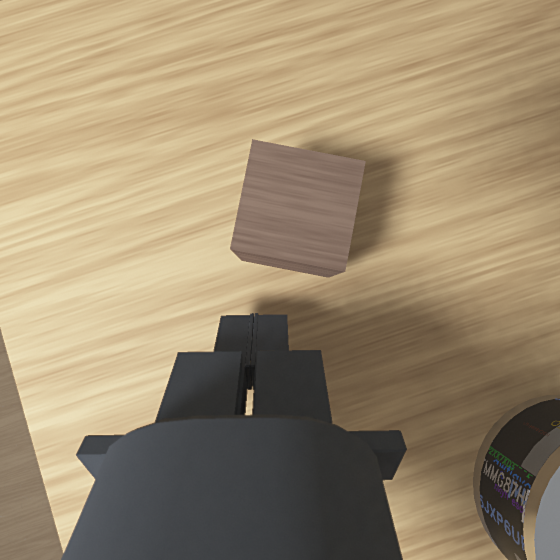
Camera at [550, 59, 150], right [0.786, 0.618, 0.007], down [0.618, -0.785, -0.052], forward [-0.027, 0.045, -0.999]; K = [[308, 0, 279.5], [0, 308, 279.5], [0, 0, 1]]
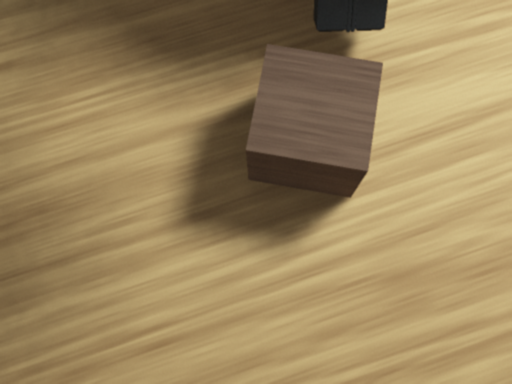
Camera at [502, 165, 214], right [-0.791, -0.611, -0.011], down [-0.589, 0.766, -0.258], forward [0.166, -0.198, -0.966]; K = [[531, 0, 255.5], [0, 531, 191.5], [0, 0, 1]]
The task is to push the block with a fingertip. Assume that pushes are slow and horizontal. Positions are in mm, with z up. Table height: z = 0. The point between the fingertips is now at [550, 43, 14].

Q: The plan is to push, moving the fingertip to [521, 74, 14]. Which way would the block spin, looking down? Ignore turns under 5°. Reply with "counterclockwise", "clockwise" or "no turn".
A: clockwise

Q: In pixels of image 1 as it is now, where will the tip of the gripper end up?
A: [247, 231]

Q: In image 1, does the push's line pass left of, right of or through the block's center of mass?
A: Left of it
